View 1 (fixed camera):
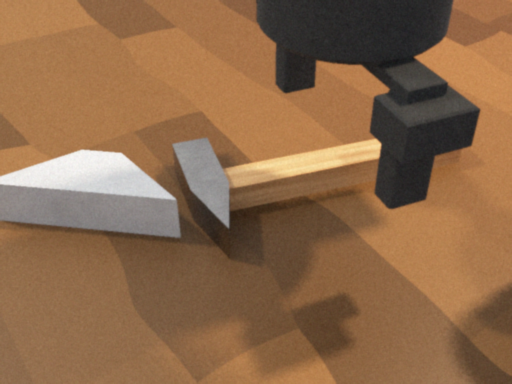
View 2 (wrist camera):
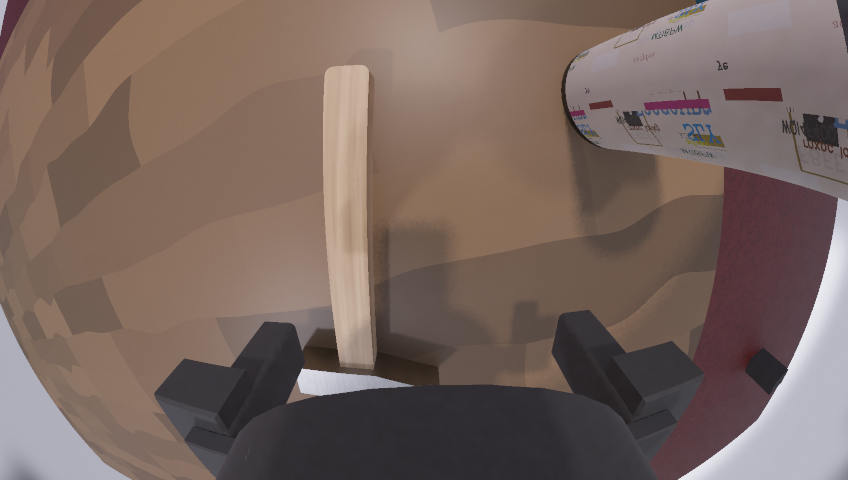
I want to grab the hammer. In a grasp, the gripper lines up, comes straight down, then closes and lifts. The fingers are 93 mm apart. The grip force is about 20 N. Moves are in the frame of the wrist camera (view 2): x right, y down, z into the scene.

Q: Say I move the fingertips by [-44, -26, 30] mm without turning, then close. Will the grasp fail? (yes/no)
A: yes
